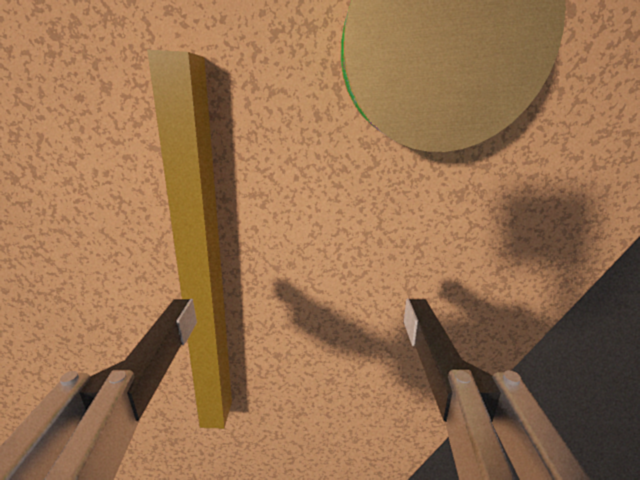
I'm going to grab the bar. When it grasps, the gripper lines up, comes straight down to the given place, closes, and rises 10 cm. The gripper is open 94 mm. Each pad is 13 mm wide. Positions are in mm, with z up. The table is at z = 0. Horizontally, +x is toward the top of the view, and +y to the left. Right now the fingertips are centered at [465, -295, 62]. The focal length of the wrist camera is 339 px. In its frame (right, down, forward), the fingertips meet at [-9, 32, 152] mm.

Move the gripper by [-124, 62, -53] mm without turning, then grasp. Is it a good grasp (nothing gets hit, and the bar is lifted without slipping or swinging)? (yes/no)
yes
